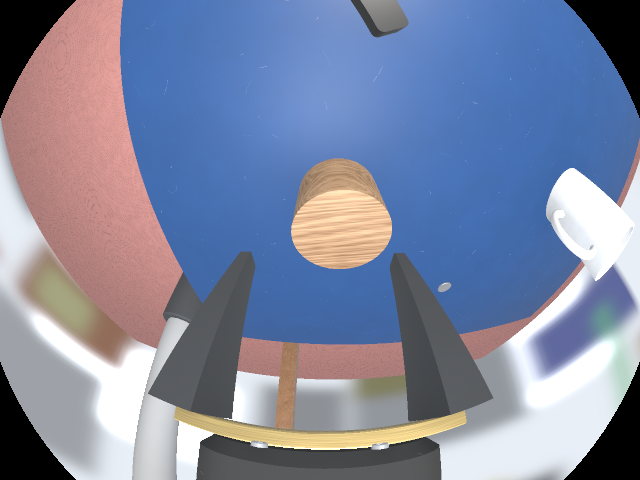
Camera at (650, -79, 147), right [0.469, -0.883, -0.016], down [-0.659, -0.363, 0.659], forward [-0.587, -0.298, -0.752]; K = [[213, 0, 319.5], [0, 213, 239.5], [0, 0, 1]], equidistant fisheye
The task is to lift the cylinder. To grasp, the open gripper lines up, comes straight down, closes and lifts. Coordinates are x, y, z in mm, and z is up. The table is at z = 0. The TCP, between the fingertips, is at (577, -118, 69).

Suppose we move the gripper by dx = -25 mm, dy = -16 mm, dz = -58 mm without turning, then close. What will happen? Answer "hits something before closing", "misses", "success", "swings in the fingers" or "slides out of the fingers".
slides out of the fingers

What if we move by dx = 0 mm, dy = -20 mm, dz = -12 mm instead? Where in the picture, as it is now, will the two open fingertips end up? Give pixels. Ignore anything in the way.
(288, 256) and (410, 256)

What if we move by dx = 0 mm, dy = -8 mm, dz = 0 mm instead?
(266, 263) and (401, 264)

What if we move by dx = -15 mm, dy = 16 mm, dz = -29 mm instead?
(236, 233) and (348, 233)

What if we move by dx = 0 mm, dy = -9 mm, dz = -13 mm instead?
(271, 247) and (397, 248)
